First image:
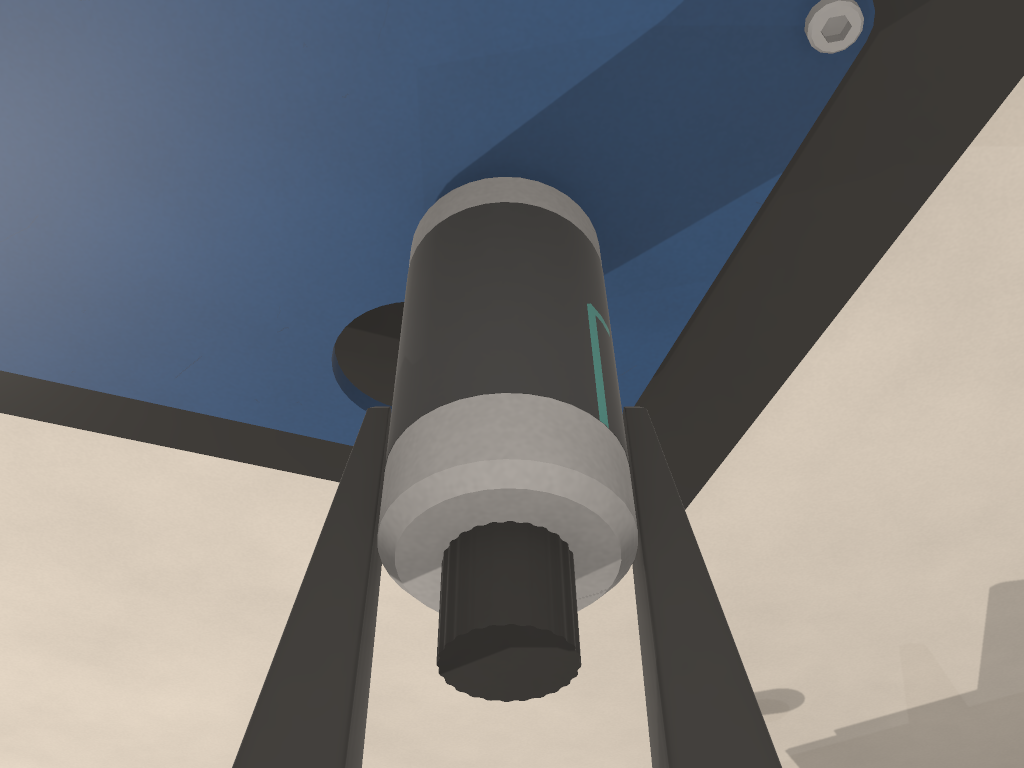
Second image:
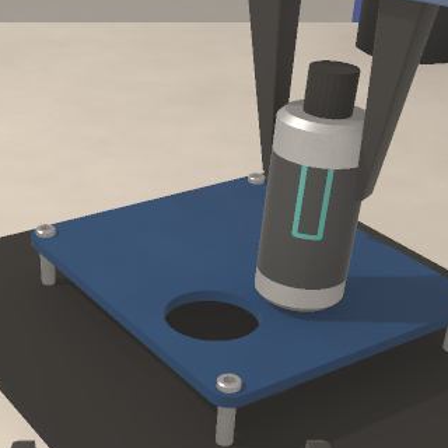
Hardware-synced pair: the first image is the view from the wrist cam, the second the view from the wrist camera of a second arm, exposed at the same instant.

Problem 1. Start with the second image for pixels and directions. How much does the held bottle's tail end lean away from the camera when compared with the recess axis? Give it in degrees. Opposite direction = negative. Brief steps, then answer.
If it were straight, the held bottle would be seen about 61° from end-on
It's seen about 63° from end-on
Its tail end leans 63 - 61 = 2° away from the camera, so its leading end points toward the camera
Answer: 2

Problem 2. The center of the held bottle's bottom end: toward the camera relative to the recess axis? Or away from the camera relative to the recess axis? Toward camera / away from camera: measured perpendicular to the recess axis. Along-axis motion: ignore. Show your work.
The second image: leading end at (297, 293), recess at (212, 314)
The first image: leading end at (505, 251), recess at (420, 368)
Let g be the gap along the axis, d the offset away from the second image's camera, and s the offset to the right in the second image
s ≈ 25.6 mm
In the second image it looks 8.4 mm out along the axis: 0.86 g + 0.51 d - 0.03 s = 8.4
In the first image it looks -18.5 mm out along the axis: 0.71 g - 0.56 d - 0.43 s = -18.5
Solving: g = 1.6 mm, d = 15.4 mm
Answer: Away

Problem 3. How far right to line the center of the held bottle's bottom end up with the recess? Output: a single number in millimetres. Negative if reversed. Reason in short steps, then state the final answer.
Leading end at (297, 293), recess at (212, 314)
Gap along the axis ≈ 1.6 mm
Pushed straight in, it lands at (297, 297)
Its miss has a component of 82.8 px right
Scale that way ≈ 3.23 px/mm
Offset = 82.8 / 3.23 = 25.6 mm
Answer: -25.6

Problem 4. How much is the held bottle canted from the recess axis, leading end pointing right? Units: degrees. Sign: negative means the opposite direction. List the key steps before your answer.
Leading end at (297, 293)
50 mm back along its center line: (323, 135)
If it were straight, that would be at (318, 137)
The difference has a component of 5.4 px right
At about 3.57 px/mm, that's 5.4 / 3.57 = 1.5 mm
Its tail end leans asin(1.5 / 50) = 2° that way, so its leading end points left
Answer: -2

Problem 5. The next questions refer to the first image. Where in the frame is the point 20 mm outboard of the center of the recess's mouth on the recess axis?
(411, 458)

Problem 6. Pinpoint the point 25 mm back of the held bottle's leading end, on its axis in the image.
(506, 362)

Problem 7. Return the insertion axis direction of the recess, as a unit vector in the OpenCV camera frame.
[0.00, -0.71, 0.71]

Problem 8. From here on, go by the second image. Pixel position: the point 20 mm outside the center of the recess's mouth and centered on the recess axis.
(216, 255)

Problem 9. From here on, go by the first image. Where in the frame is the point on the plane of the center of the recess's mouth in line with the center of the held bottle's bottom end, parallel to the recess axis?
(505, 245)

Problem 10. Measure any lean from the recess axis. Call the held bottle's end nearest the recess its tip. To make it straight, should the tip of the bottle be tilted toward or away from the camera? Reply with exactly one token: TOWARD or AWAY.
TOWARD

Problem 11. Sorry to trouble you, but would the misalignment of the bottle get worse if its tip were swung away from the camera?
Yes

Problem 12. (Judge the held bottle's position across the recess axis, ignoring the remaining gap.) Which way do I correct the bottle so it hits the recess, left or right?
left
